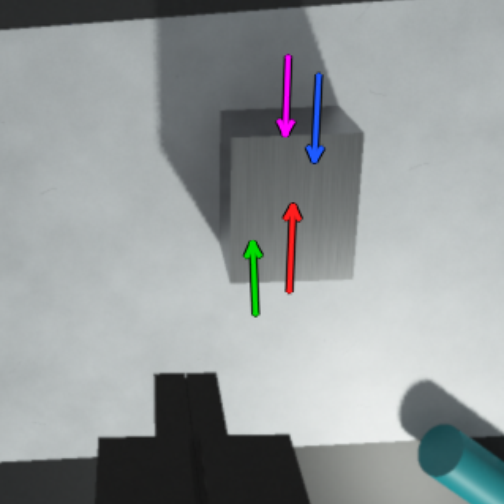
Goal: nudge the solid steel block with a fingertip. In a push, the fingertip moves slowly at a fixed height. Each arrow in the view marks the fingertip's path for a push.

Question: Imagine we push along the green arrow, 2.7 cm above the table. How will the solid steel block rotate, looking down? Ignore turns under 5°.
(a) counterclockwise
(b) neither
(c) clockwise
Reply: c
